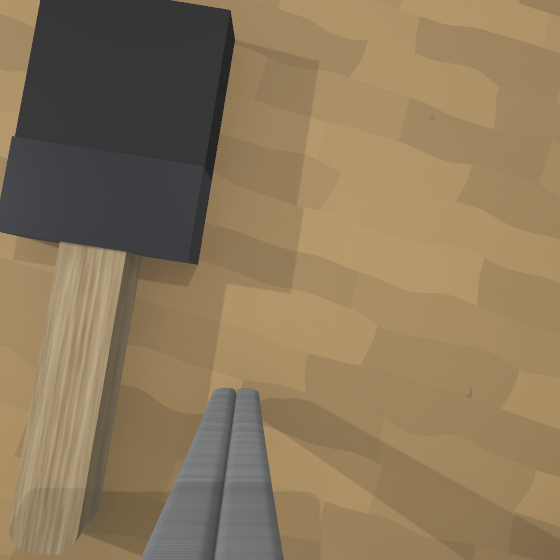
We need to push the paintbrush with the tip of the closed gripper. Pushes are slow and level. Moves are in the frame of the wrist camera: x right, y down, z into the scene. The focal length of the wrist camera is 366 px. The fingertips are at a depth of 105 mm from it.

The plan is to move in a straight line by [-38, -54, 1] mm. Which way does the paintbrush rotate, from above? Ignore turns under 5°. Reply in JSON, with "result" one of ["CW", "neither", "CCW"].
{"result": "neither"}
